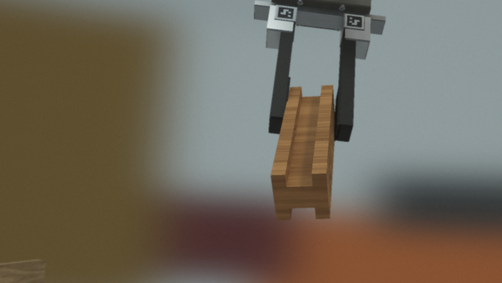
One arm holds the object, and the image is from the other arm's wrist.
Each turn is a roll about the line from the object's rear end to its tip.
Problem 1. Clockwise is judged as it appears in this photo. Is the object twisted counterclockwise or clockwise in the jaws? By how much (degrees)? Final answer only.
counterclockwise, 12°
